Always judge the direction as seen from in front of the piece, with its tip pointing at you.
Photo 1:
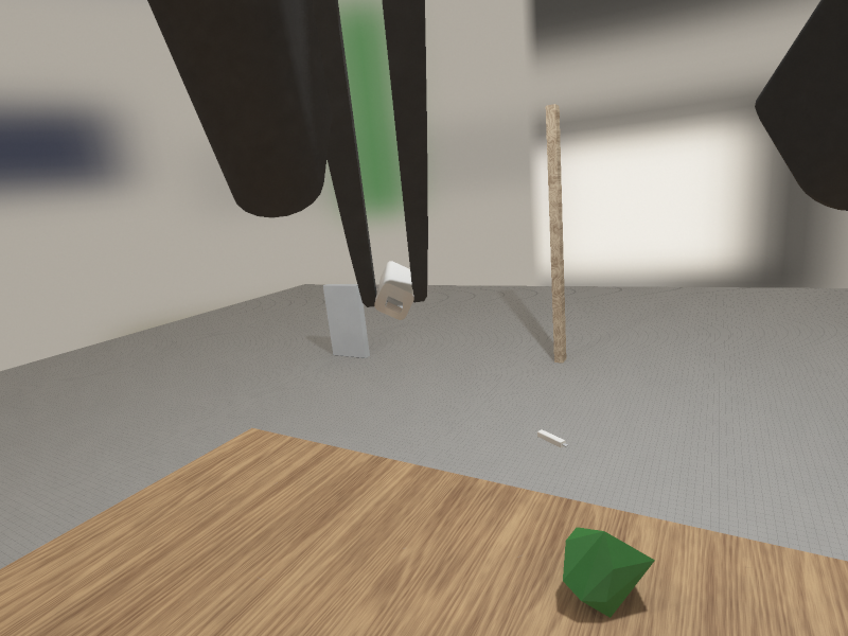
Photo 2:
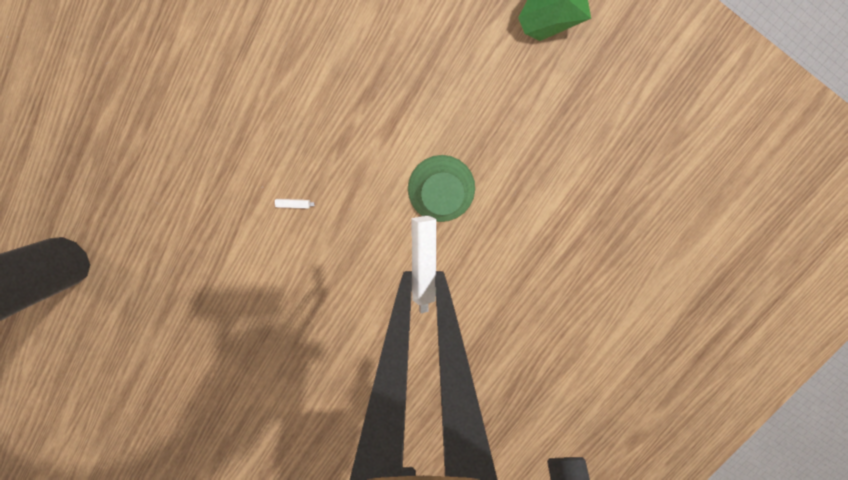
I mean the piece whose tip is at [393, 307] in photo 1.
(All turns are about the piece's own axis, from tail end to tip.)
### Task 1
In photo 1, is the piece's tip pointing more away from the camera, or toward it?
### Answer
Toward
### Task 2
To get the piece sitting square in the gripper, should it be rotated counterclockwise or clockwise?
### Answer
Counterclockwise
